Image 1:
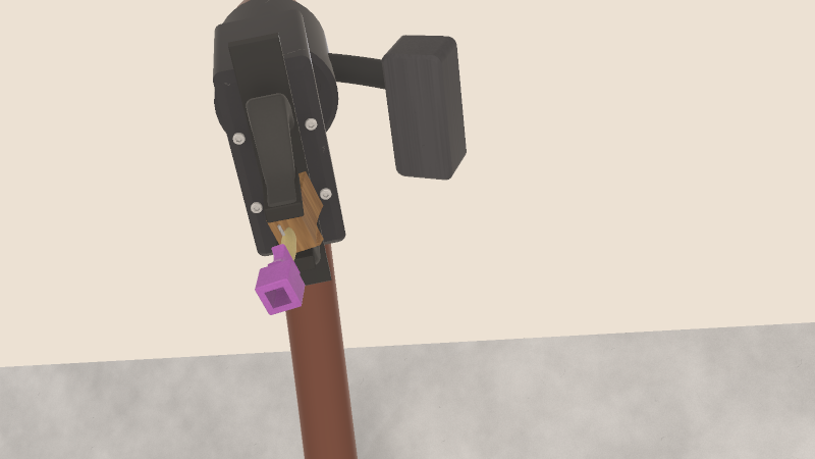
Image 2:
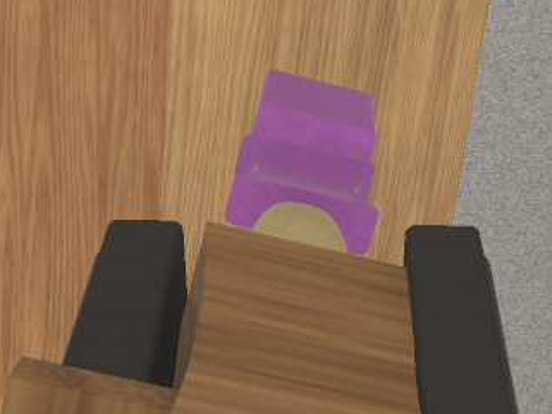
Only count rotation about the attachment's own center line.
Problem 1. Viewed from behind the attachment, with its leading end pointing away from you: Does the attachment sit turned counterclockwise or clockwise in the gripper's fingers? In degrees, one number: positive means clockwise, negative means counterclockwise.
+14
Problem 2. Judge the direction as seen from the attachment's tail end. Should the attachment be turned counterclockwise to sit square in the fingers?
yes
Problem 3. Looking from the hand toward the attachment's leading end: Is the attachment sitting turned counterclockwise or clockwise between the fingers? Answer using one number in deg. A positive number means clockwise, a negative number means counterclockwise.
+14
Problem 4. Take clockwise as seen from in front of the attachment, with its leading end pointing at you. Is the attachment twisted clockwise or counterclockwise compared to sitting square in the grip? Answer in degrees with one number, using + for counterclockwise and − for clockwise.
+14
